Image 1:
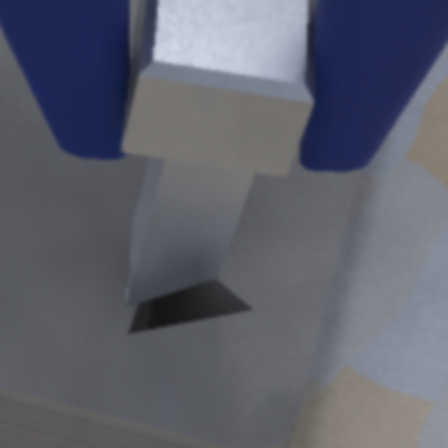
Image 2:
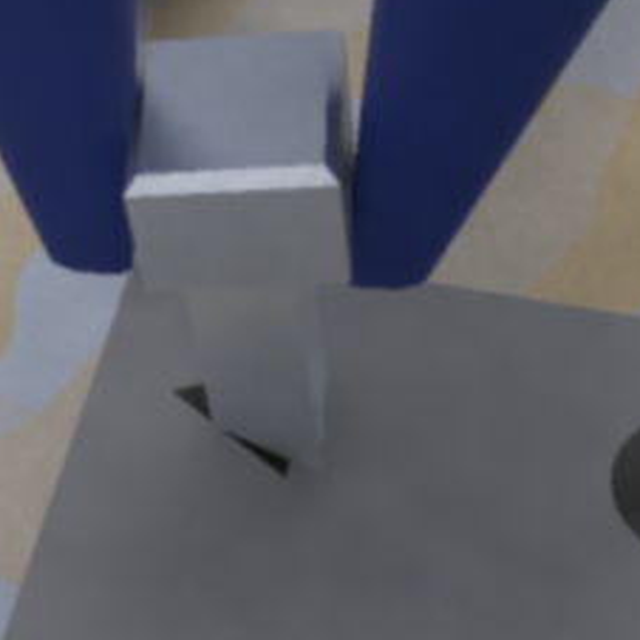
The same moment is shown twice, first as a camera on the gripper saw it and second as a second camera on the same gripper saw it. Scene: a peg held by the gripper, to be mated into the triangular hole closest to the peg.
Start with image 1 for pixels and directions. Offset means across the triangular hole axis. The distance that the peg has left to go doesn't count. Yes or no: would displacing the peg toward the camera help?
Yes
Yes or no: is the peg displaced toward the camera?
No
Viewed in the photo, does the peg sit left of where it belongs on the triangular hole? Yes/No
Yes
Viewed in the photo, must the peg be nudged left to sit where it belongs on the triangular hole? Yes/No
No
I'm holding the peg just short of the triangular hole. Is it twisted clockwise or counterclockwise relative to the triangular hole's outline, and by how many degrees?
Counterclockwise, 11 degrees.
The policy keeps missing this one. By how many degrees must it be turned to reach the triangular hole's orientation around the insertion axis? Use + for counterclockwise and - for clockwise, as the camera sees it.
-11°
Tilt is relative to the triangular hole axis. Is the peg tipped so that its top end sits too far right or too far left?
right
